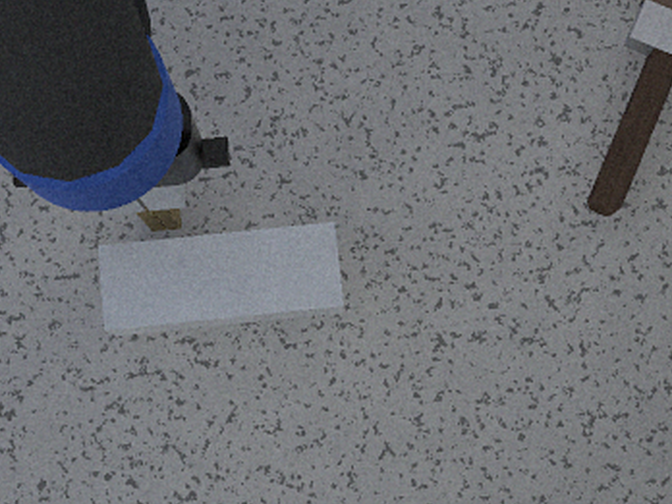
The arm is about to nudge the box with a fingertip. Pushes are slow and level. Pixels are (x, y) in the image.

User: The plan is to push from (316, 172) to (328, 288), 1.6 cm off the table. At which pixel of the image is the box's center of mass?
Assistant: (223, 280)

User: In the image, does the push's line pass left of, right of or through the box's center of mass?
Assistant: Right of it

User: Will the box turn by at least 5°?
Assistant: Yes
